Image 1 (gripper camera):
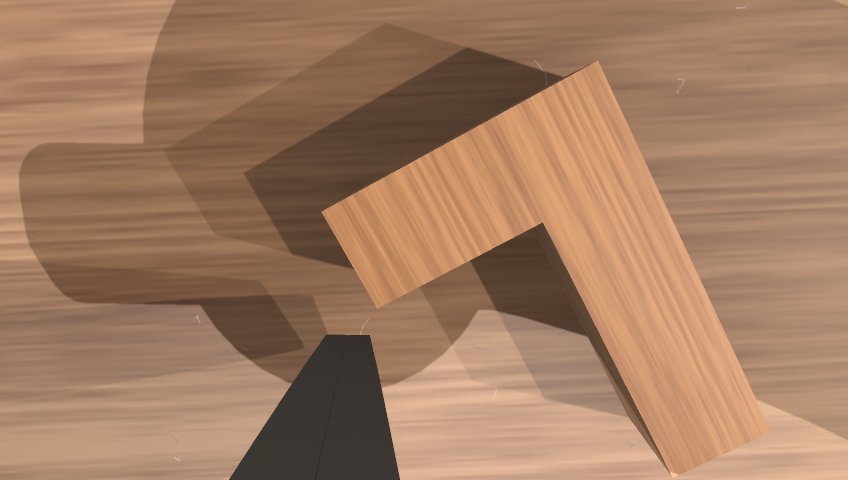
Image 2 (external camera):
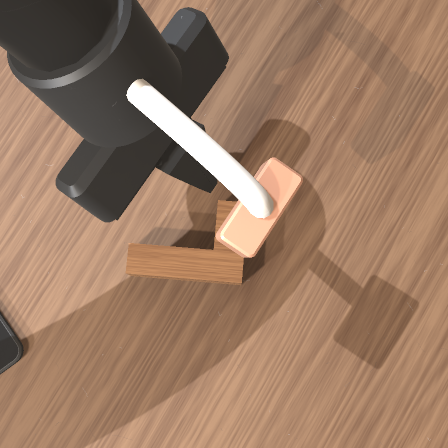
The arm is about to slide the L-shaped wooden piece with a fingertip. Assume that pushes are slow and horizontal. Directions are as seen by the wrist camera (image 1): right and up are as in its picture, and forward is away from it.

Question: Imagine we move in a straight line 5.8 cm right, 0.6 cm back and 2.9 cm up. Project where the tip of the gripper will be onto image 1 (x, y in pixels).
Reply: [613, 228]

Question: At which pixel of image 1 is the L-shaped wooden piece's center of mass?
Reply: [560, 250]

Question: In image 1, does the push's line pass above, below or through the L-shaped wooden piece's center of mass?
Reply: Through it

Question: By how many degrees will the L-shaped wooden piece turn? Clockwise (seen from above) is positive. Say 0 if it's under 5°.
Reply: 0

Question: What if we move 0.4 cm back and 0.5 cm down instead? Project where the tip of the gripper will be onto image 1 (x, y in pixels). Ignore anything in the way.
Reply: [348, 382]

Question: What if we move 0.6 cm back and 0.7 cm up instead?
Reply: [347, 331]

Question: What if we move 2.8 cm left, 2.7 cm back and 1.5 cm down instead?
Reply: [175, 473]
